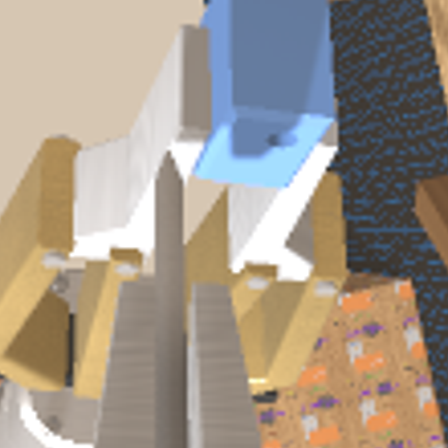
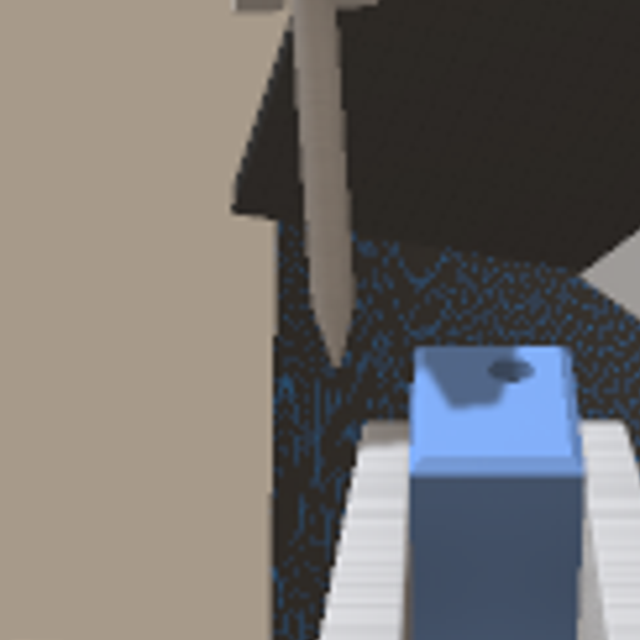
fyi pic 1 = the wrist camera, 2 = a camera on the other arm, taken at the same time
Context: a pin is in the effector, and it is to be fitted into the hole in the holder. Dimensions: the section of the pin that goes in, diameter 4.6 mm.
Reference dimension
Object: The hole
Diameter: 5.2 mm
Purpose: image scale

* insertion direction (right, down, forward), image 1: [0.02, -0.89, 0.45]
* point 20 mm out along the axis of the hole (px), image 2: (515, 205)
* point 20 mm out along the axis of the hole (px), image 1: (286, 247)
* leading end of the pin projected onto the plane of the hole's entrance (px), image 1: (168, 137)
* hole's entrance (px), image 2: (511, 370)
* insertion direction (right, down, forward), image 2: [0.00, 0.87, 0.50]
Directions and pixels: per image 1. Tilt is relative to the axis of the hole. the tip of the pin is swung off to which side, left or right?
left
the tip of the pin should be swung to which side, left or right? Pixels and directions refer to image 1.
right
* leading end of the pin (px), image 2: (337, 366)
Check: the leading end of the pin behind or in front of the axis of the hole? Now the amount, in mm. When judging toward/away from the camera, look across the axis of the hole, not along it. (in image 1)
1.5 mm in front
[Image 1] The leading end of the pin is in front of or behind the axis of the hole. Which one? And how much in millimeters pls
1.5 mm in front
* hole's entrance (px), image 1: (283, 140)
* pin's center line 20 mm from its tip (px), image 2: (324, 180)
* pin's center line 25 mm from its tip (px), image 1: (169, 262)
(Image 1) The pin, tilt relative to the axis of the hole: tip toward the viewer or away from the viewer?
away
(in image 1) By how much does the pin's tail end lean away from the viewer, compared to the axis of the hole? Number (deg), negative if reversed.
-17
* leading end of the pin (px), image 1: (168, 151)
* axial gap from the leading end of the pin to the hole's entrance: 2.8 mm
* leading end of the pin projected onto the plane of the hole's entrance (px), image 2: (338, 388)
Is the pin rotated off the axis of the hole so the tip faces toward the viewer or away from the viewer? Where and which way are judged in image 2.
toward
